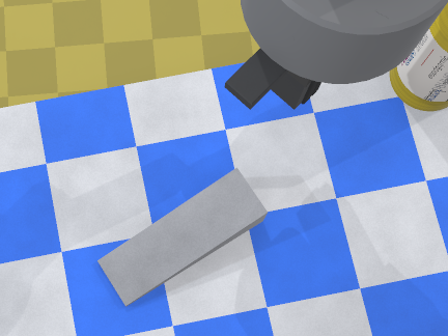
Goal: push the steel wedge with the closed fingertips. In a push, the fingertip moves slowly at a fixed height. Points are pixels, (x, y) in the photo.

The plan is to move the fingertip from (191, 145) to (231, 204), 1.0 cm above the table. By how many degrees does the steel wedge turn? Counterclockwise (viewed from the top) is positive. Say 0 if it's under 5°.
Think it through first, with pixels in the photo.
In the photo, it goes mostly down.
The center of mass is at (198, 227).
The push's line passes right of the center of mass.
Pushing down, right of the center of mass, turns it clockwise.
Answer: -24
